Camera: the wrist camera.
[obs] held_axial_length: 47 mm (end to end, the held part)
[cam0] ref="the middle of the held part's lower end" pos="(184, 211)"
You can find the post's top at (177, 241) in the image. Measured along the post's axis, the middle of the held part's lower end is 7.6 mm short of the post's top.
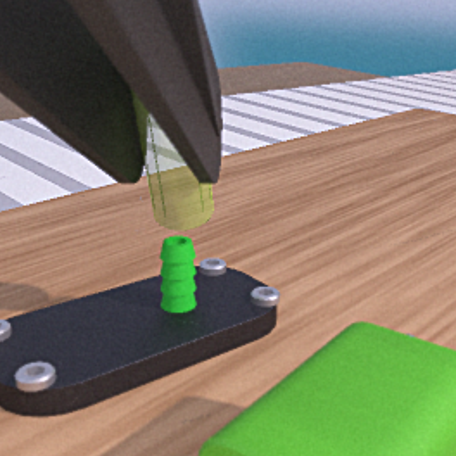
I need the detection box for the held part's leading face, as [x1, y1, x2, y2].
[154, 193, 213, 231]
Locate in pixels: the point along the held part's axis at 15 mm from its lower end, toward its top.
(175, 154)
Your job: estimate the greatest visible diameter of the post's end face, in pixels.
28 px
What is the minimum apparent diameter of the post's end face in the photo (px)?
10 px
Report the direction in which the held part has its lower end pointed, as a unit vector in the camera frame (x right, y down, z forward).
[-0.01, 0.77, 0.64]
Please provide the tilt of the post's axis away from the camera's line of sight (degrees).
68 deg
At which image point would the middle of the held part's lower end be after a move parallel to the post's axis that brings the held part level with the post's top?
(184, 244)
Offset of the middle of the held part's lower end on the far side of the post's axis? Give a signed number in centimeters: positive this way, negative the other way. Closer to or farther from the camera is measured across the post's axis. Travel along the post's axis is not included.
-0.23
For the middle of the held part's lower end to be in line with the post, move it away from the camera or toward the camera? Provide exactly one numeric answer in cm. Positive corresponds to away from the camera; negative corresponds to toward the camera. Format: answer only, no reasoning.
0.23
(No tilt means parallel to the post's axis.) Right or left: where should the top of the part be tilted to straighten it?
right
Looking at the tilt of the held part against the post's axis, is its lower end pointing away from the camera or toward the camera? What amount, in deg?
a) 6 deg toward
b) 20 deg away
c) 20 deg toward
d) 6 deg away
b
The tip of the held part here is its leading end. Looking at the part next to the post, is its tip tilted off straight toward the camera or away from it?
Its tip is tilted off away from the camera.
